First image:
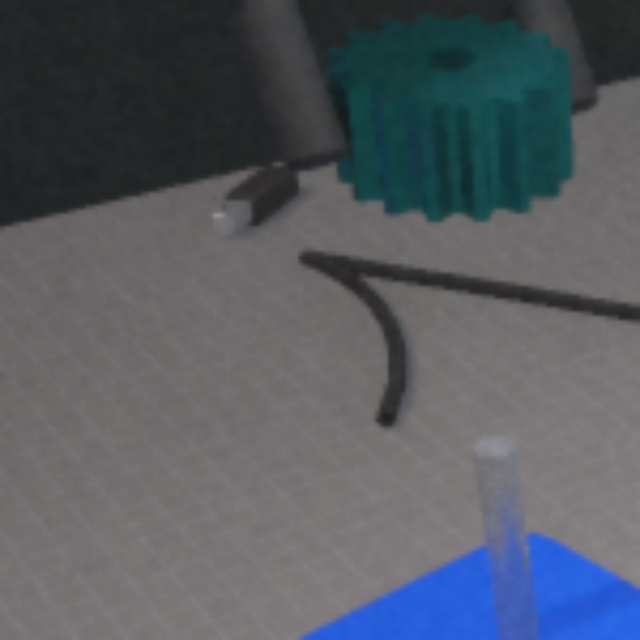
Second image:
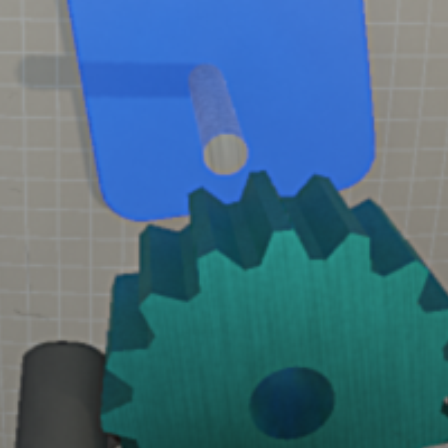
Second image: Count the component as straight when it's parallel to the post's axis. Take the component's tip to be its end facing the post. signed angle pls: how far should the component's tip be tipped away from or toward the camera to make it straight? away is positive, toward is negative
-6°

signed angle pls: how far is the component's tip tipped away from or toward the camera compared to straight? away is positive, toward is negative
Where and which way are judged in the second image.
+6°
